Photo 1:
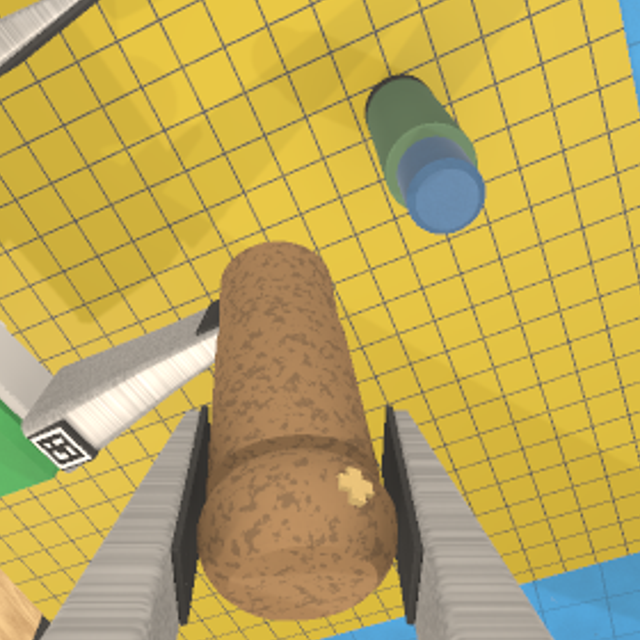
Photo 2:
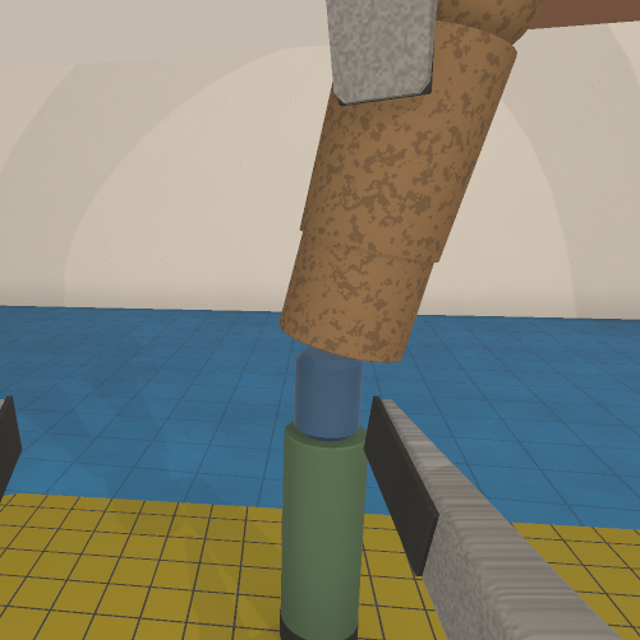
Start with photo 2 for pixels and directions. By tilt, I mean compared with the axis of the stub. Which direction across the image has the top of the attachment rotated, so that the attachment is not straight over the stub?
Right
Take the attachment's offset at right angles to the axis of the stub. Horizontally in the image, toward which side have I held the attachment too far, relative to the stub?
The right.
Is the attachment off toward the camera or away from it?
toward
